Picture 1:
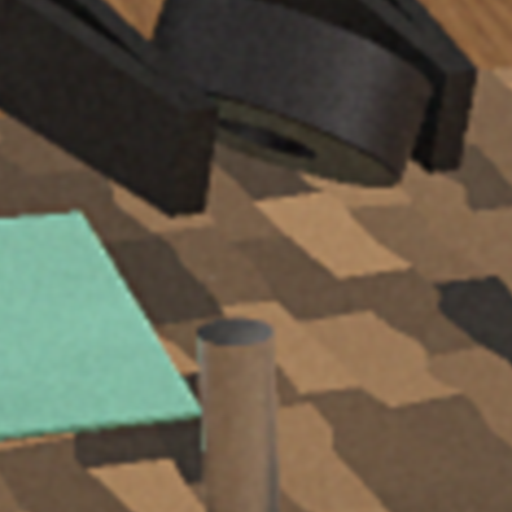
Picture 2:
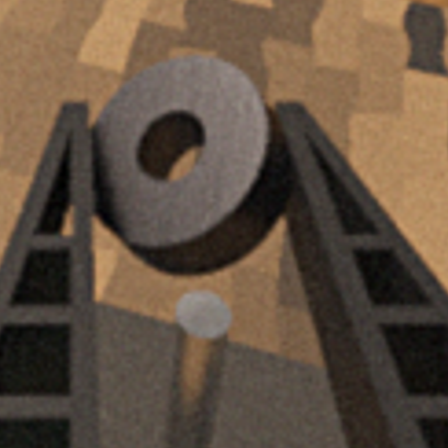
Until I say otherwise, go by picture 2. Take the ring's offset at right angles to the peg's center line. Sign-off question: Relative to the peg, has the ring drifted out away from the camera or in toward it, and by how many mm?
Out away from the camera, 3 mm

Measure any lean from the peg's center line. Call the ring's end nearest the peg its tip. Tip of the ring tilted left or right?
Right

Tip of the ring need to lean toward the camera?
Yes

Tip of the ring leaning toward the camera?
No

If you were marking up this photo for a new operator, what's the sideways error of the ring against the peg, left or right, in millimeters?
Left, 2 mm
